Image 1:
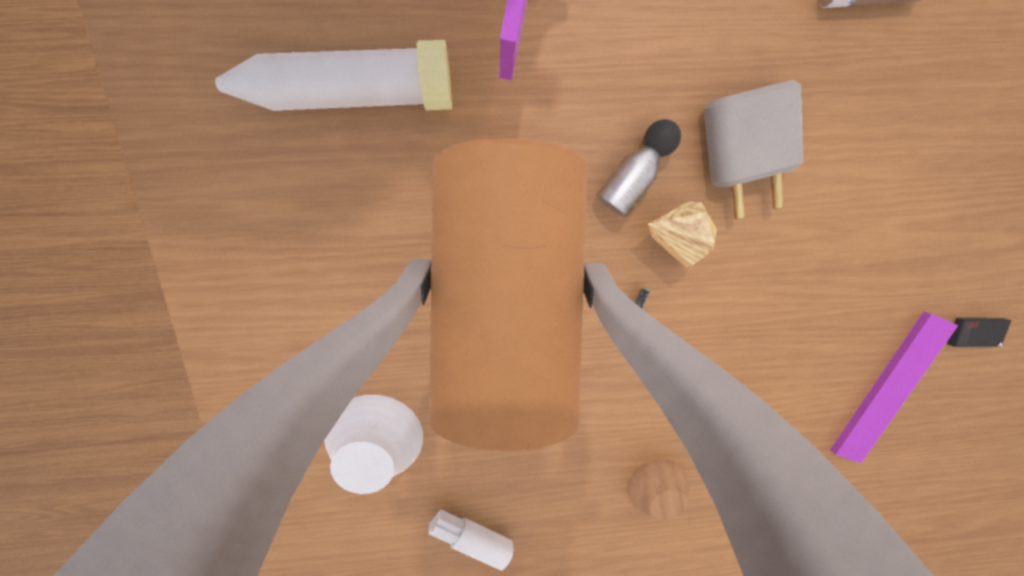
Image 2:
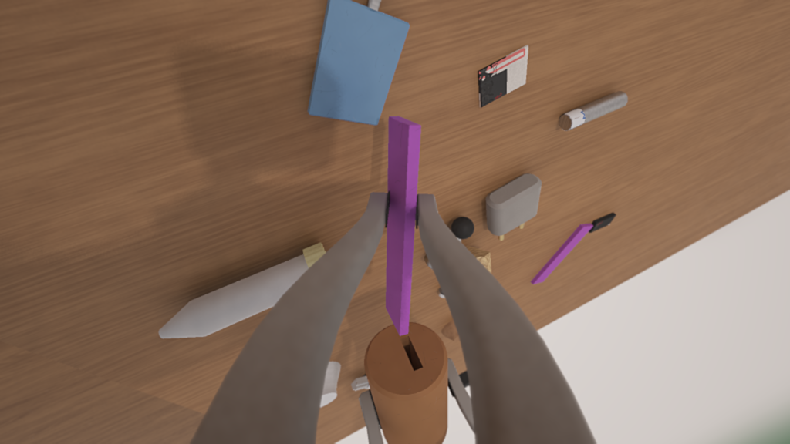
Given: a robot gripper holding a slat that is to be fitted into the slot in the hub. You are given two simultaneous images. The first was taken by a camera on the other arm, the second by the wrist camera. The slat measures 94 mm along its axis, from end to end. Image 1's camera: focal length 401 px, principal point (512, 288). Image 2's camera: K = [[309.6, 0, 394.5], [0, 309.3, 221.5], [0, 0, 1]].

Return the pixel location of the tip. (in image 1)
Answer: (506, 61)

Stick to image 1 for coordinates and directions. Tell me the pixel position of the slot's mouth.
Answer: (521, 161)

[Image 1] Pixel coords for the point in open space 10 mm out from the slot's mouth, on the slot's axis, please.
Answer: (522, 127)

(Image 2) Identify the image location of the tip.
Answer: (396, 320)

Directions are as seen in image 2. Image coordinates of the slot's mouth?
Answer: (411, 352)

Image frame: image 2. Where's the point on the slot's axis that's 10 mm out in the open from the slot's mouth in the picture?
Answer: (409, 341)

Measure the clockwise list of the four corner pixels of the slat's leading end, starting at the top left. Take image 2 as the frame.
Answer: (385, 308), (393, 306), (408, 333), (399, 336)

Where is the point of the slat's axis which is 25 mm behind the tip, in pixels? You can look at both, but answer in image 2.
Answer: (397, 279)

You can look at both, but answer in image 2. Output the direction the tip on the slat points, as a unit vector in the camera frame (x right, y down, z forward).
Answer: [-0.03, 0.89, 0.46]

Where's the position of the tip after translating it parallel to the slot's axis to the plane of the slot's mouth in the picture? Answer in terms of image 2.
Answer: (401, 354)

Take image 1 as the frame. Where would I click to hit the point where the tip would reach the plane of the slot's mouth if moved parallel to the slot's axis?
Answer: (504, 161)

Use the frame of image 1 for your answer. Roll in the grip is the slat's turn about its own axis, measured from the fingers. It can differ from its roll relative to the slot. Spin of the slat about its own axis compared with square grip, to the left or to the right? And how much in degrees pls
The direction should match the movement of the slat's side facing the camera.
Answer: 23° right

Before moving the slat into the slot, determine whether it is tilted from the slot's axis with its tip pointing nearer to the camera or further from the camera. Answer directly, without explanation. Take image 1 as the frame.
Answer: Nearer

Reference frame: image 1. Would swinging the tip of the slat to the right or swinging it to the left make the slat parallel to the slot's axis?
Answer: Right

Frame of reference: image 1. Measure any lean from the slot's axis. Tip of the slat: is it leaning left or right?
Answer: Left.

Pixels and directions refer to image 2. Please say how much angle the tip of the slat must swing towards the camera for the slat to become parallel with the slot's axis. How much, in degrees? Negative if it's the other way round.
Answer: -7
